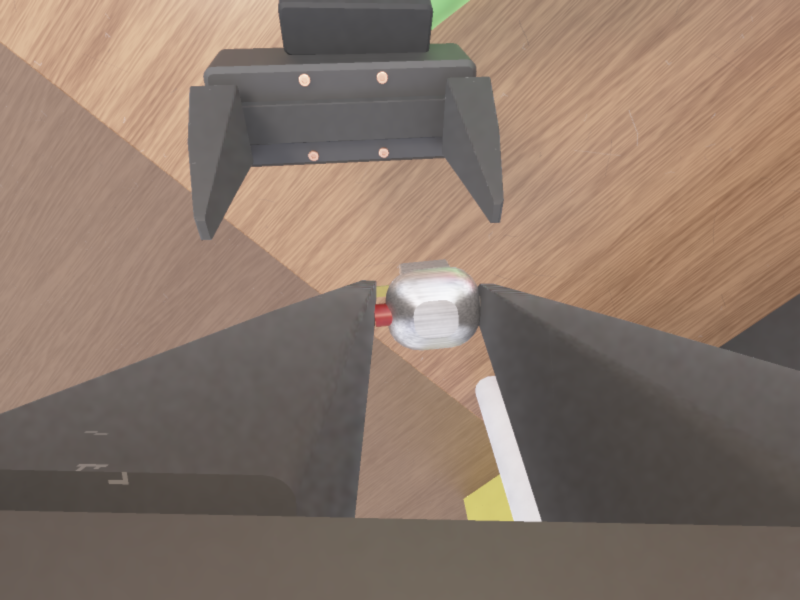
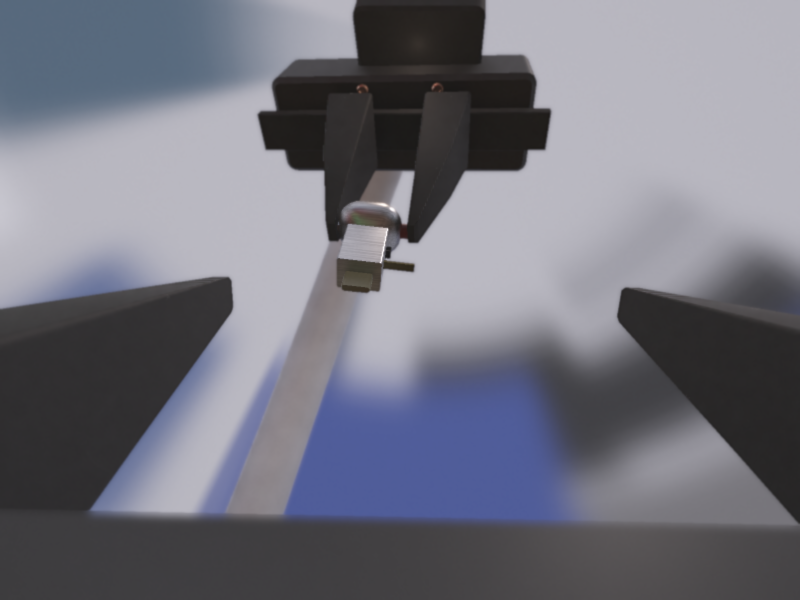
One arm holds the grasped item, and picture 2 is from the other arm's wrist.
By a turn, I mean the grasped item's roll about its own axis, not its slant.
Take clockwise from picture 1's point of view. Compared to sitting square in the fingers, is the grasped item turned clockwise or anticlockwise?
anticlockwise
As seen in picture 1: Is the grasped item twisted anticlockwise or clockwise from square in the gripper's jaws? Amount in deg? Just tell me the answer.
anticlockwise, 7°
